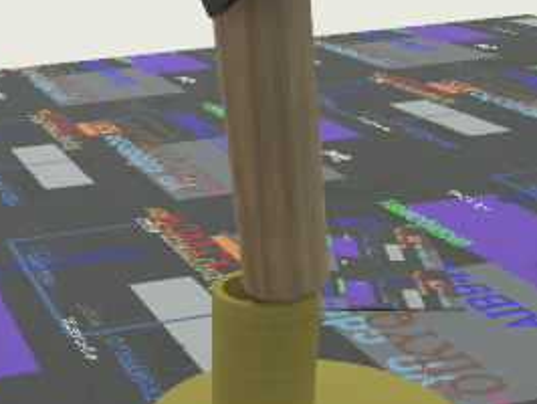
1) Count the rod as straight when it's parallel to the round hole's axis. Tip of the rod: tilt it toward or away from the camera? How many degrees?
Toward, 6°
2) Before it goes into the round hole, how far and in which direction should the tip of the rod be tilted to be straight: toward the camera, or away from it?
6° toward the camera
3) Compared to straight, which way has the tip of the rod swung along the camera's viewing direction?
Away from the camera
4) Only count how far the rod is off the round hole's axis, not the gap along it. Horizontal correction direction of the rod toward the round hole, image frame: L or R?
L
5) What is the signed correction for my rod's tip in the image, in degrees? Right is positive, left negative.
-7°
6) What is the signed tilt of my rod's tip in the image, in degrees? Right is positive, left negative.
7°
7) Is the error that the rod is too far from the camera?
No
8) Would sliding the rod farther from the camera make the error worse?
No
